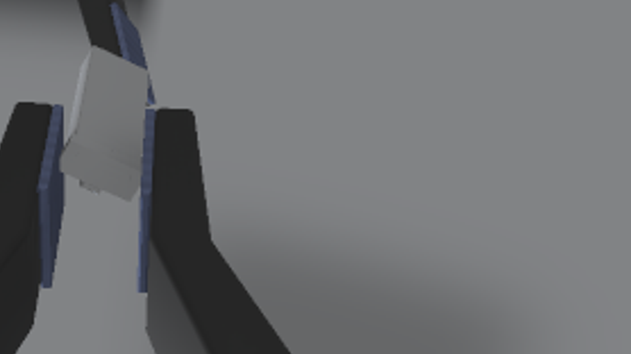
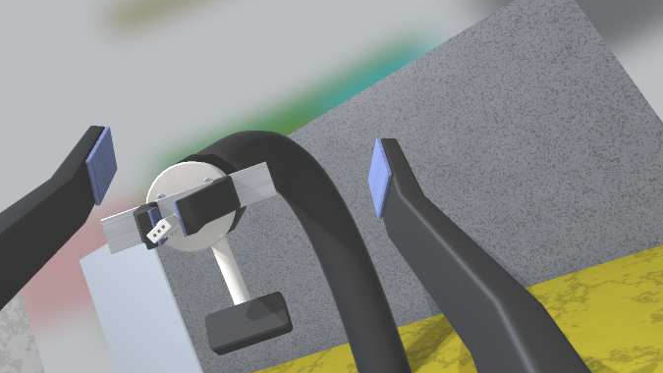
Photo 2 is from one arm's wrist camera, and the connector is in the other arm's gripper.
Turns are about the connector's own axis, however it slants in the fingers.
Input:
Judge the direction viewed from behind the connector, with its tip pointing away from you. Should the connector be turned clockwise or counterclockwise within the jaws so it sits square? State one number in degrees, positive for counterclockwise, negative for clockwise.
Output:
+26
